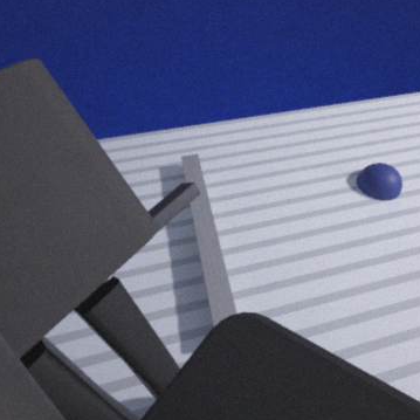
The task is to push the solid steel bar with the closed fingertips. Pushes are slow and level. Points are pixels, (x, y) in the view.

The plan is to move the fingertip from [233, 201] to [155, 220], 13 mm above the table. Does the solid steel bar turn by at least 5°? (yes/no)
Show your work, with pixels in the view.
In the view, it goes mostly left.
The center of mass is at [205, 232].
The push's line passes above the center of mass.
Pushing left, above the center of mass, turns it counterclockwise.
Answer: yes
